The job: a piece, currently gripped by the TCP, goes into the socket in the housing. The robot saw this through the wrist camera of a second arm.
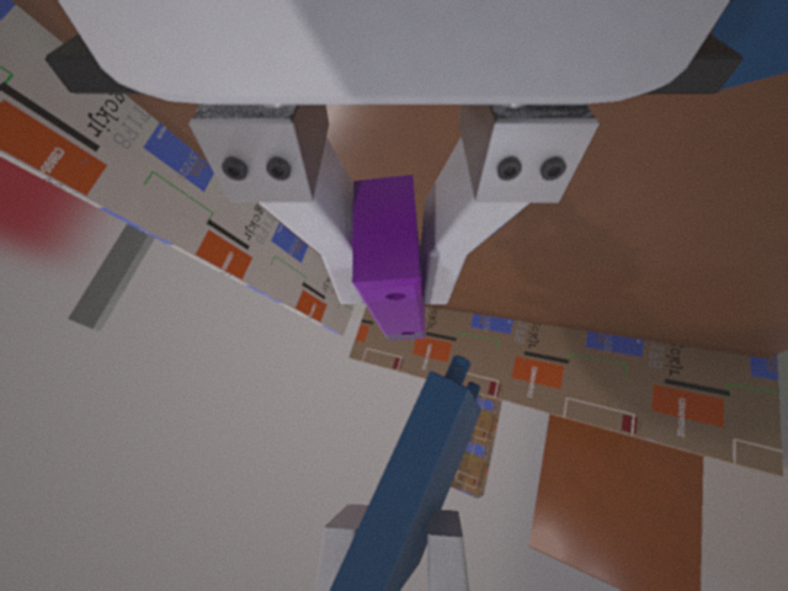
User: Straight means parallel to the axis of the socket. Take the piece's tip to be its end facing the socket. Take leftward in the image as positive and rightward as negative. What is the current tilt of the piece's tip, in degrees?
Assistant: -29°
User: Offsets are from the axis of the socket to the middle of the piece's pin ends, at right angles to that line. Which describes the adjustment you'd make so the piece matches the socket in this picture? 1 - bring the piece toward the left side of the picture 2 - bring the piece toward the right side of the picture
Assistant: 1
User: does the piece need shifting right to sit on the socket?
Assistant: no
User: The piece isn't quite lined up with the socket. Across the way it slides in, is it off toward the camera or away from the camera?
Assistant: away
